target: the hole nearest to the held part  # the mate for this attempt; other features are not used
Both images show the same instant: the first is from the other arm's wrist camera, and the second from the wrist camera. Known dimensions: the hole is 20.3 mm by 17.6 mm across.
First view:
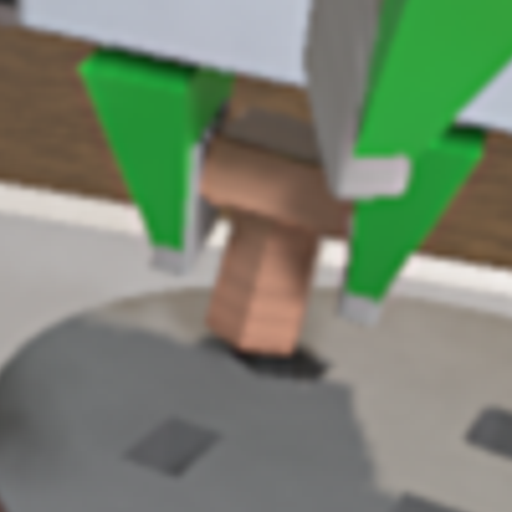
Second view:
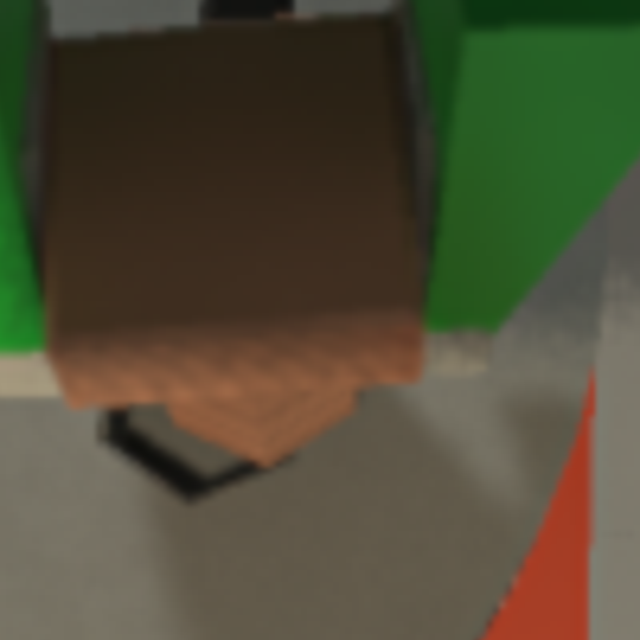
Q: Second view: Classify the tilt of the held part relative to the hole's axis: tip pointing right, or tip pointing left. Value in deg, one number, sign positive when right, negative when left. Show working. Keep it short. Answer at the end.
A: Tip at [262, 372]
30 mm back along its center line: [235, 227]
If it were straight, that would be at [258, 228]
The difference has a component of 23.4 px left
At about 12.54 px/mm, that's 23.4 / 12.54 = 1.9 mm
Its tail end leans asin(1.9 / 30) = 4° that way, so its tip points right
=> 4
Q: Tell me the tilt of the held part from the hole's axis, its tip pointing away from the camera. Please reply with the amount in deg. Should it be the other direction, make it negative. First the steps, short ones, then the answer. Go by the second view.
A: If it were straight, the held part would be seen about 22° from end-on
It's seen about 23° from end-on
Its tail end leans 23 - 22 = 1° away from the camera, so its tip points towards the camera
=> -1
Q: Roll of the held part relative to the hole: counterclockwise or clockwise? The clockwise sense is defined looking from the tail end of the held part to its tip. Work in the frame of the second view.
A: Counterclockwise
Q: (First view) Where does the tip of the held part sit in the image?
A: [252, 332]
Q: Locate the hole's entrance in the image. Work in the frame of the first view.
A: [279, 357]
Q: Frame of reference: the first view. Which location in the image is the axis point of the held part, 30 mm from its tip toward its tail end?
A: [289, 187]
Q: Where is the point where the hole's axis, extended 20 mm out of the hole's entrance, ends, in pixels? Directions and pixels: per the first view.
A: [298, 261]
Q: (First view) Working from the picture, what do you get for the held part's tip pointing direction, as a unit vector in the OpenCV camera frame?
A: [-0.20, 0.92, 0.33]
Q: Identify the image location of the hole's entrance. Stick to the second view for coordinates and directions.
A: [200, 397]
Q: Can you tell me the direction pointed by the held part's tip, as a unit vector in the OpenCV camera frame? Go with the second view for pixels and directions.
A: [0.04, 0.39, 0.92]
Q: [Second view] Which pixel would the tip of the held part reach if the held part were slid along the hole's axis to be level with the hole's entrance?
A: [262, 387]
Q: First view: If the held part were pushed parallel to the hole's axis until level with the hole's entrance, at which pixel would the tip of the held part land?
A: [248, 350]
